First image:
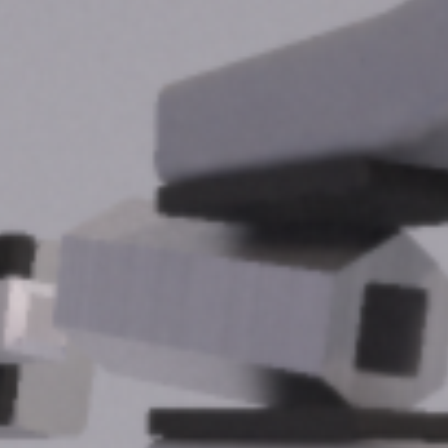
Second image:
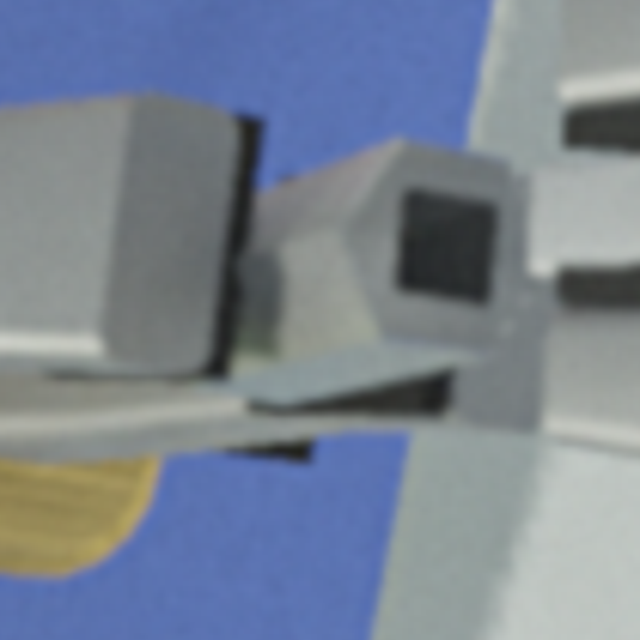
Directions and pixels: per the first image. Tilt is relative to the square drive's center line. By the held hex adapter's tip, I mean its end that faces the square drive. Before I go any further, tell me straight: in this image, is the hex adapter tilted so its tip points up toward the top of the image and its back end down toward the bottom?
Yes

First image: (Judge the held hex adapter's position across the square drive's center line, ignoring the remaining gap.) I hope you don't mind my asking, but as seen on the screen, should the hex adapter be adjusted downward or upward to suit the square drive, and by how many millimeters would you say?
Downward, 2.4 mm

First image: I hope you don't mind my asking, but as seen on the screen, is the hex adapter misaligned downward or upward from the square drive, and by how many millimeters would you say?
Upward, 2.4 mm

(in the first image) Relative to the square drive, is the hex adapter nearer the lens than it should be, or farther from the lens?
Farther

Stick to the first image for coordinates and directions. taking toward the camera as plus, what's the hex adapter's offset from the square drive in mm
-1.9 mm

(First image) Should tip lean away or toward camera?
away

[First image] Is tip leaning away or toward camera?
toward

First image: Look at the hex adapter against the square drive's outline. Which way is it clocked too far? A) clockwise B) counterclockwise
B
